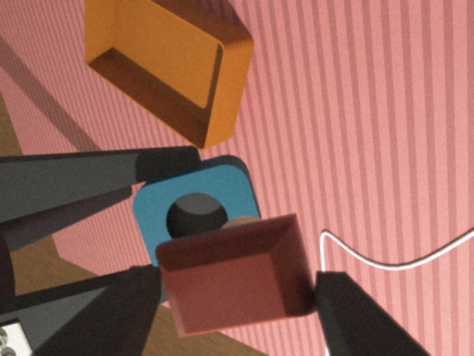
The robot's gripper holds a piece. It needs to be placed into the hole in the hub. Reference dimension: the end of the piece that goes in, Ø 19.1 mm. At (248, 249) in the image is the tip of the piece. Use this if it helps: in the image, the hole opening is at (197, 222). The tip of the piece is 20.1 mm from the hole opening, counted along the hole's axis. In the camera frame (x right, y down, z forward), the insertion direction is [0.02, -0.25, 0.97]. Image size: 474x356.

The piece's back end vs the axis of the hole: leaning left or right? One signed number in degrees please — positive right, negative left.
-10.2
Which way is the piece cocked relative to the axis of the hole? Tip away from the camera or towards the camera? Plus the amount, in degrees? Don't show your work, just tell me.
away, 3.9°
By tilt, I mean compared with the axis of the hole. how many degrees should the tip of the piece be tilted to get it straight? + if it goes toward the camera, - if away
+3.9°
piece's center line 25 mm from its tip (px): (230, 286)
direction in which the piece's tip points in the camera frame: [0.18, -0.15, 0.97]
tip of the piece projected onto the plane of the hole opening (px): (248, 224)
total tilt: 10.9°
